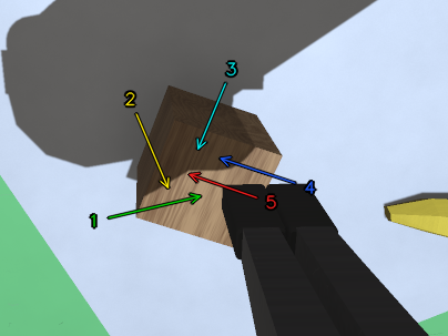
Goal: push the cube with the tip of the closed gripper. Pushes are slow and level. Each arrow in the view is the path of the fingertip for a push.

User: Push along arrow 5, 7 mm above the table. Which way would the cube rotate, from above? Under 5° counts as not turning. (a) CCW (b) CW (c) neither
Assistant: b
